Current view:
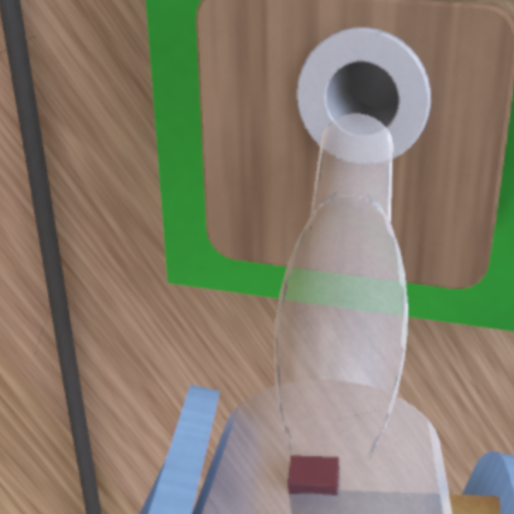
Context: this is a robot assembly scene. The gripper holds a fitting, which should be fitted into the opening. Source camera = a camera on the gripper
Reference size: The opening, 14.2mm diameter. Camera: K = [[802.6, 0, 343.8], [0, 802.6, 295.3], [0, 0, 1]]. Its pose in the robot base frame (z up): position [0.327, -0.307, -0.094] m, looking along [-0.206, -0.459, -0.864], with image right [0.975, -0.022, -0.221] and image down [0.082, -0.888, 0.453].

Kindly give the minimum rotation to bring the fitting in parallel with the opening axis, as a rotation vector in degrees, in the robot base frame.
[-18, -8, 0]

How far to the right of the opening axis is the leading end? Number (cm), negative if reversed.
0.1

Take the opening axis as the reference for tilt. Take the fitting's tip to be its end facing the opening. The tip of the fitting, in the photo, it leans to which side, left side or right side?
left

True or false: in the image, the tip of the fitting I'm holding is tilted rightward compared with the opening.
False

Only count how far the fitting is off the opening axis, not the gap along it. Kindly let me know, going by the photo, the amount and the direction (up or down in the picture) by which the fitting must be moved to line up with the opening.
Up, 5 mm

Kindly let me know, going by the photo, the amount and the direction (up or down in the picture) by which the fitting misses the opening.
Down, 5 mm

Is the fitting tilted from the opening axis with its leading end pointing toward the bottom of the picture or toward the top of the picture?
up

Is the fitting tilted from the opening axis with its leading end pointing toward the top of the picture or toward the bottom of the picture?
up

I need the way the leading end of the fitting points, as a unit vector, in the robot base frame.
[-0.14, 0.31, -0.94]

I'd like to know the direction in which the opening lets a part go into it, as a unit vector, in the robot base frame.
[0.00, 0.00, -1.00]

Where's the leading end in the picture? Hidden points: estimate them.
(356, 143)

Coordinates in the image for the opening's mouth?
(361, 99)

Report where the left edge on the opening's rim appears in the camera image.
(325, 97)

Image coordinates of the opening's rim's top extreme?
(362, 62)

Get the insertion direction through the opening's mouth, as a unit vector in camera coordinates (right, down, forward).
[0.22, -0.45, 0.86]

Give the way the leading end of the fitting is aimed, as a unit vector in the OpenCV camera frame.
[0.06, -0.71, 0.70]

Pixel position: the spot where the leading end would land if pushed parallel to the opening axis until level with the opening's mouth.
(368, 127)
